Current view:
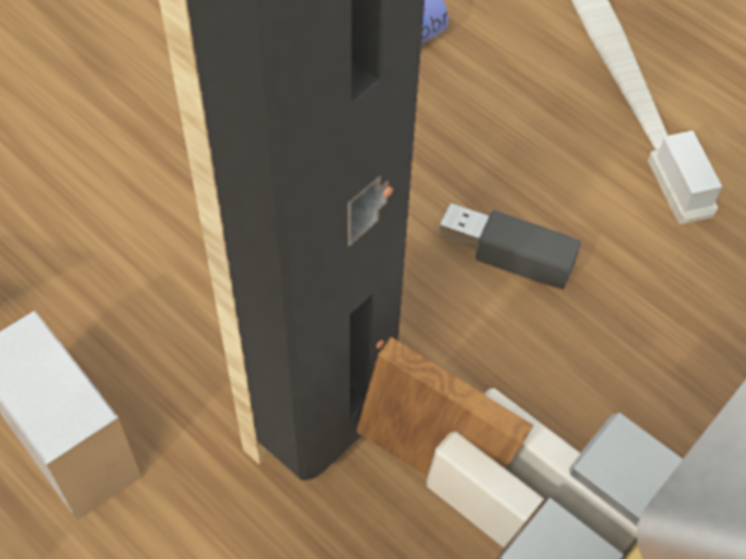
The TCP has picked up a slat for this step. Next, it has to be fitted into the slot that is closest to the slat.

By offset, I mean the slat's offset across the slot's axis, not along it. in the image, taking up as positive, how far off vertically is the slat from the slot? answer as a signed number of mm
-2.9 mm
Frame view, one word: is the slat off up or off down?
down
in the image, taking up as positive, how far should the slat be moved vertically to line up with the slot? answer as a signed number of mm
+2.9 mm
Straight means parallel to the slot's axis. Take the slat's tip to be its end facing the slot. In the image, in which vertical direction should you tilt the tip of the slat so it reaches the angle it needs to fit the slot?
Up
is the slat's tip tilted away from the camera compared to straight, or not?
no
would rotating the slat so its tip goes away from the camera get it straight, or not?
yes
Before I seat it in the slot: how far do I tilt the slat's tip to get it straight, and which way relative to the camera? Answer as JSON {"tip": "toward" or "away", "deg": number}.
{"tip": "away", "deg": 11.2}
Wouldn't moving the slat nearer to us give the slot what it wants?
Yes
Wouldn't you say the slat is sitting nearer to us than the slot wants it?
No
